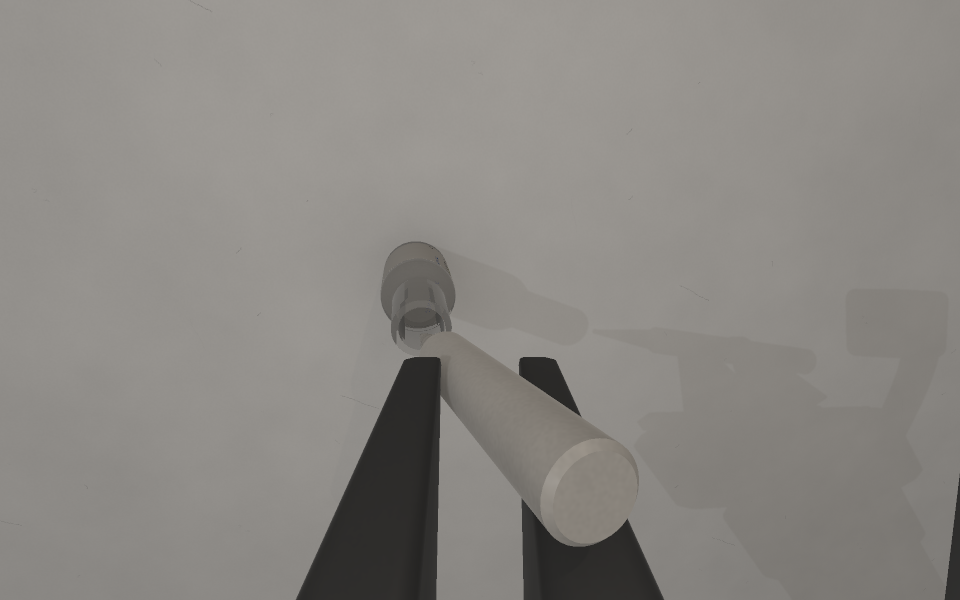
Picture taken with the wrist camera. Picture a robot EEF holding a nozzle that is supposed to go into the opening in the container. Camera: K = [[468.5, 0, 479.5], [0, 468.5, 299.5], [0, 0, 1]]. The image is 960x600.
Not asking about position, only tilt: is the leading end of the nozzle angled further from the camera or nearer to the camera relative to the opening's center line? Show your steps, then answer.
Leading end at (422, 336)
50 mm back along its center line: (479, 388)
If it were straight, that would be at (432, 440)
The difference has a component of 40.3 px nearer to the camera
At about 4.55 px/mm, that's 40.3 / 4.55 = 8.9 mm
Its back end leans asin(8.9 / 50) = 10° that way, so its leading end points further from the camera
=> Further
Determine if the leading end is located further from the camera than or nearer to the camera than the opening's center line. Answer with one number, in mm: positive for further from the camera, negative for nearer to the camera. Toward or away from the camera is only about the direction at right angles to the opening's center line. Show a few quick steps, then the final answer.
Leading end at (422, 336), opening at (421, 329)
Gap along the axis ≈ 11.4 mm
Pushed straight in, it lands at (421, 322)
Its miss has a component of 6.6 px nearer to the camera
Scale that way ≈ 2.97 px/mm
Offset = 6.6 / 2.97 = 2.2 mm
=> -2.2
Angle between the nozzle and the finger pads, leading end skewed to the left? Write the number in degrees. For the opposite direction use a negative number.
19
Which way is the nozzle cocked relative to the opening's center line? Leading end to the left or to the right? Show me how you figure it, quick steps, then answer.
Leading end at (422, 336)
50 mm back along its center line: (479, 388)
If it were straight, that would be at (432, 440)
The difference has a component of 50.6 px to the right
At about 5.28 px/mm, that's 50.6 / 5.28 = 9.6 mm
Its back end leans asin(9.6 / 50) = 11° that way, so its leading end points to the left
=> Left
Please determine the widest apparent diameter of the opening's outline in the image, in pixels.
46 px
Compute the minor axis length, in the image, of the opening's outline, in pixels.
42 px
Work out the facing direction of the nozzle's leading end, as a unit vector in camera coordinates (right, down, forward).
[-0.33, -0.12, 0.94]
